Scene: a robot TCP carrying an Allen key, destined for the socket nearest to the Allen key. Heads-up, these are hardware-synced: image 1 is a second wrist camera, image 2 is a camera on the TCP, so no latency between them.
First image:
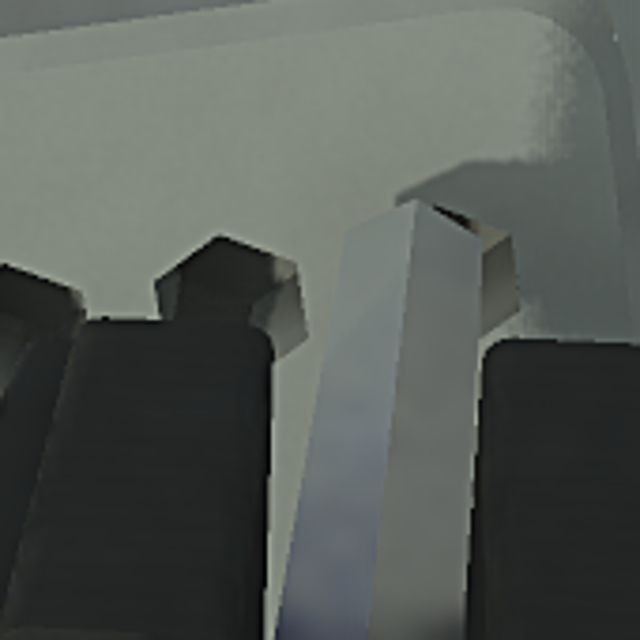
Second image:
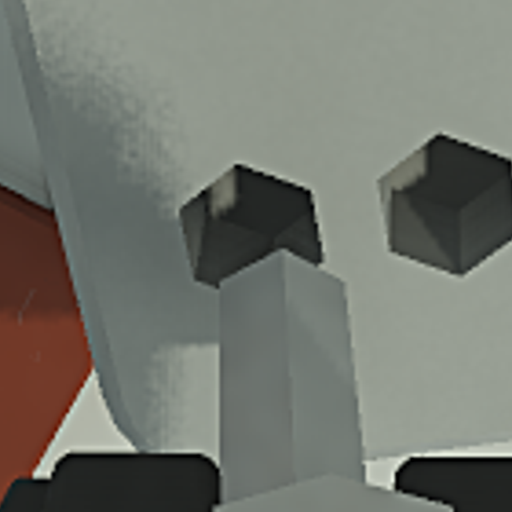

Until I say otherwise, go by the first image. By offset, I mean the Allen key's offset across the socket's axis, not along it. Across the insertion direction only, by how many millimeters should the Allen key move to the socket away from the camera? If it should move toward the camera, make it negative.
+3.2 mm
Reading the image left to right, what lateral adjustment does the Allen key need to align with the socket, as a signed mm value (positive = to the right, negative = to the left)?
+1.8 mm
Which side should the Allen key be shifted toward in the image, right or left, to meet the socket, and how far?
Right, 1.8 mm
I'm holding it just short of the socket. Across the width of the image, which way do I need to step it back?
To the right.
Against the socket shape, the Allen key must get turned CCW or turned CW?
CCW
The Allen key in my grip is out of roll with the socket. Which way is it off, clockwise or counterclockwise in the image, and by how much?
Clockwise, by 11°.
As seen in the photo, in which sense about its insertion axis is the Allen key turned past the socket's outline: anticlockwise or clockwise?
clockwise
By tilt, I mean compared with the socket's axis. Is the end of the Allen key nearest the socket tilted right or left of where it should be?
right
